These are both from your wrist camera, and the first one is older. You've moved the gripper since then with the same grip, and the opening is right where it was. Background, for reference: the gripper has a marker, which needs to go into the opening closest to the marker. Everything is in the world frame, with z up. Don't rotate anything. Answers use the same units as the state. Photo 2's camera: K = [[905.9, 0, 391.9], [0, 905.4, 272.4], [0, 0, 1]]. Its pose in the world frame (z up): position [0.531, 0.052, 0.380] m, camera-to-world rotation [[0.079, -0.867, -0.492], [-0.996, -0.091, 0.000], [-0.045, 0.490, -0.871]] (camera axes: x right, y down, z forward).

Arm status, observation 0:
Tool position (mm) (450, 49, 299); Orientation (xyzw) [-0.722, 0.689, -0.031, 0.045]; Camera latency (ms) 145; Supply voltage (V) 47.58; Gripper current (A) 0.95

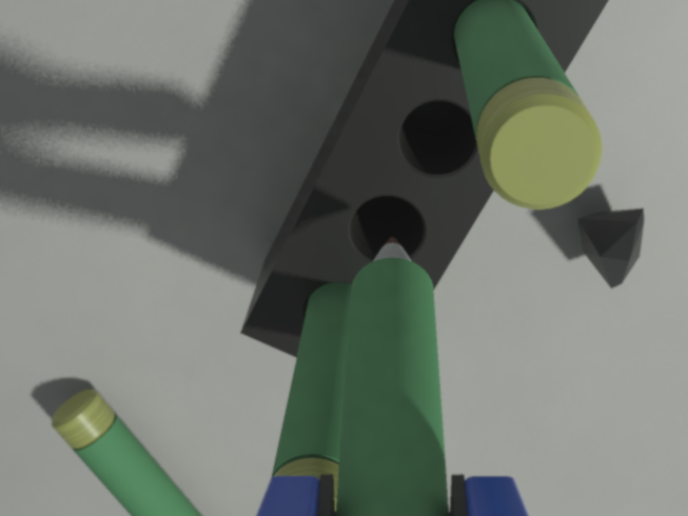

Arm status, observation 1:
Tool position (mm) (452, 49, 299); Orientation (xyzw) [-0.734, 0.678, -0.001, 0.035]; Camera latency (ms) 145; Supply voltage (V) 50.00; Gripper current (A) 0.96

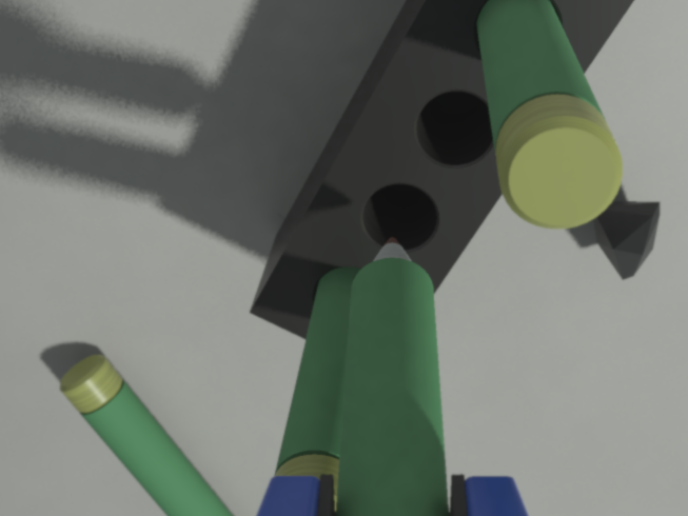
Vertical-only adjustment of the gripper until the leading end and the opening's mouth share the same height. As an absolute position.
(452, 49, 288)
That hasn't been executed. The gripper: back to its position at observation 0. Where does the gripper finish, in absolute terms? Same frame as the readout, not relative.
(450, 49, 299)
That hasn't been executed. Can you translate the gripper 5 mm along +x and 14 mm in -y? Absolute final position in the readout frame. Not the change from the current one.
(457, 35, 299)
